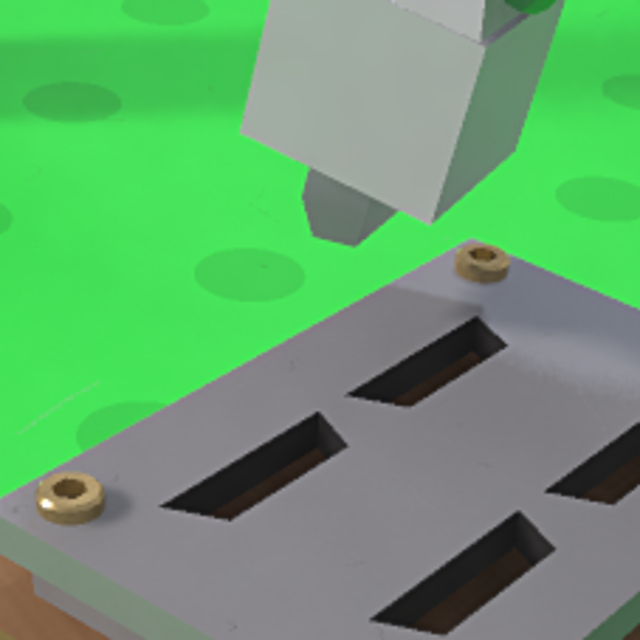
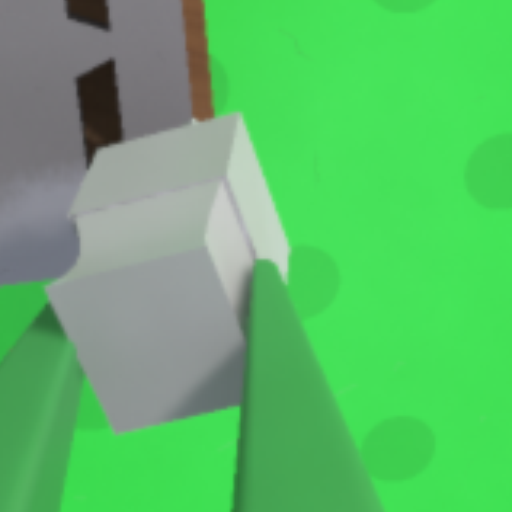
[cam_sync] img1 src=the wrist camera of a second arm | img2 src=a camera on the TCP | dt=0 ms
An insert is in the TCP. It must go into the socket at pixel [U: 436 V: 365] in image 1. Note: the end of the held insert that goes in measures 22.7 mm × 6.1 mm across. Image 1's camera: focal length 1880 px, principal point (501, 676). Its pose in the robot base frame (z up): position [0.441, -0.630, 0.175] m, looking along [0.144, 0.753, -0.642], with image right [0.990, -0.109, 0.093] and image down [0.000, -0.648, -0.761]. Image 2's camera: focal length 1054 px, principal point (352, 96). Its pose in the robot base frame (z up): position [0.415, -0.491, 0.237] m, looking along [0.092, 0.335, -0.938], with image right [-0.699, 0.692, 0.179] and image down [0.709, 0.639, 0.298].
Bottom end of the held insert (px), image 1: (360, 220)
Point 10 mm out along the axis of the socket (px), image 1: (443, 279)
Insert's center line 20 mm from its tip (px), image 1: (410, 47)
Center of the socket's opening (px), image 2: (102, 127)
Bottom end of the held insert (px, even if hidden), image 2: (203, 169)
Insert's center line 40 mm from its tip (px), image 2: (164, 324)
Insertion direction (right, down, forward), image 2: [-0.18, -0.30, 0.94]
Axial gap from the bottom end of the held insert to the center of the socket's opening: 9.0 mm
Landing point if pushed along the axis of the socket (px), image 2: (200, 149)
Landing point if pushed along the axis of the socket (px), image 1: (357, 295)

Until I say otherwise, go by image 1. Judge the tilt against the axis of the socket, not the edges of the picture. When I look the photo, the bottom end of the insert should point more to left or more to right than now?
right

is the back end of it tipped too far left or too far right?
right

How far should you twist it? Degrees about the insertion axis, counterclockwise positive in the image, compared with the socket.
-14

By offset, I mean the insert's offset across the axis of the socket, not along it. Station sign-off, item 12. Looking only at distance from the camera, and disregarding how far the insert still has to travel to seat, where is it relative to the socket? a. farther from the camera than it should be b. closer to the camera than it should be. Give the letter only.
a

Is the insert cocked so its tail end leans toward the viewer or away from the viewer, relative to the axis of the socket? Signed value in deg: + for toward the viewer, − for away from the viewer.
1

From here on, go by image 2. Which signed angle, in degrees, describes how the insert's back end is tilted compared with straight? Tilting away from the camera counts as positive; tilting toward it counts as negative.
+7°
